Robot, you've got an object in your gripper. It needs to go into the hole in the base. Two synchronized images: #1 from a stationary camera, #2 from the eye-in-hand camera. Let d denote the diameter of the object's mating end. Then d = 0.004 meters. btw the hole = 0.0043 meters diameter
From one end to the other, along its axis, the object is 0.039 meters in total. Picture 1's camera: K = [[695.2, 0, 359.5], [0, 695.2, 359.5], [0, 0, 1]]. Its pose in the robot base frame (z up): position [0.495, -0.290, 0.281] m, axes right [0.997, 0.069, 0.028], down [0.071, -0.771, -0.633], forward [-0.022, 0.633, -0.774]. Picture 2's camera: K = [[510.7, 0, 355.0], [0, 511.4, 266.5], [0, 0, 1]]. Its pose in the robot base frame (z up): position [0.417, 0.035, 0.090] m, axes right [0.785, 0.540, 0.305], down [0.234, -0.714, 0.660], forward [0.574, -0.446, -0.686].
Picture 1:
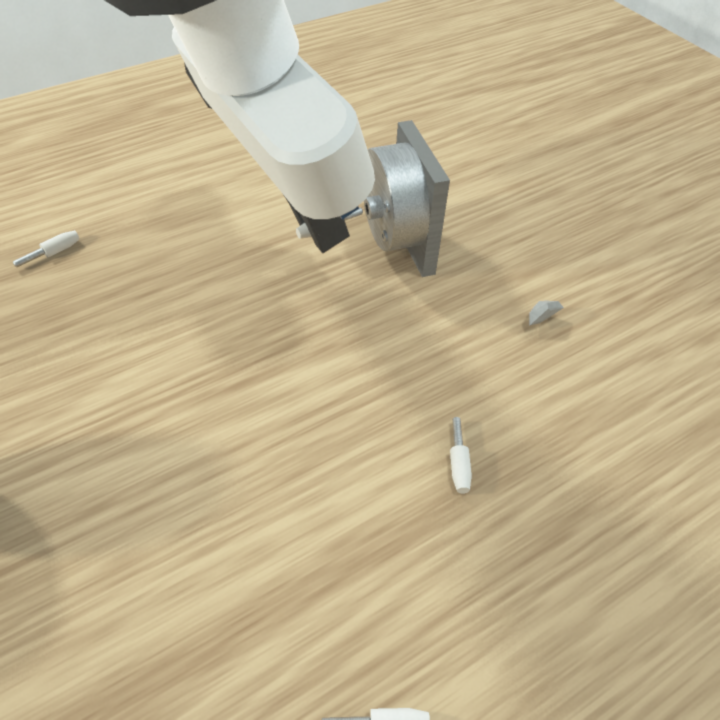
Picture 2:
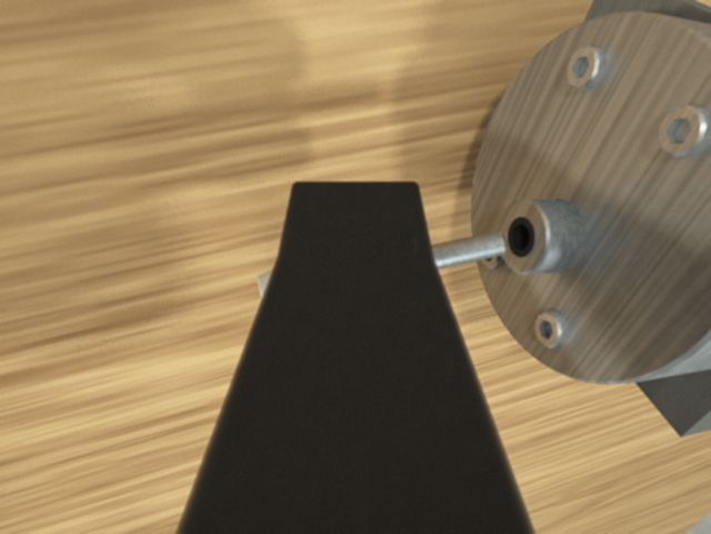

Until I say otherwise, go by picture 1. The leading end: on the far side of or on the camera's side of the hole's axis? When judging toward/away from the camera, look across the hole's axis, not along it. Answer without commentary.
camera's side
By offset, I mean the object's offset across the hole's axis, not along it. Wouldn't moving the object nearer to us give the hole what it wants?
No
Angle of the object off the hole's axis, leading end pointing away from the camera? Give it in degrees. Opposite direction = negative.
10
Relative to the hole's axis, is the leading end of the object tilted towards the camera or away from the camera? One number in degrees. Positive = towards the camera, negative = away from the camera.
-10
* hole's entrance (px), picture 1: (367, 208)
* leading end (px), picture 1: (361, 210)
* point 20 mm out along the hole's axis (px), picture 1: (332, 214)
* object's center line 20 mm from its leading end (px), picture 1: (329, 222)
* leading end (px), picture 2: (501, 242)
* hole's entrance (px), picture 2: (520, 237)
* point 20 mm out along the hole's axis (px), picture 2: (411, 239)
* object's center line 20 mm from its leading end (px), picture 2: (384, 268)
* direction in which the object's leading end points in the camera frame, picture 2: [0.95, -0.20, 0.22]
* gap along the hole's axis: 3.4 mm
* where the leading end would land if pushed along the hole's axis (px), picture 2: (518, 242)
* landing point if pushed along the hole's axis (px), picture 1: (367, 209)
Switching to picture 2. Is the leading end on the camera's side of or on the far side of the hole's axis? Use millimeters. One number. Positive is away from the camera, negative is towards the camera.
0.5
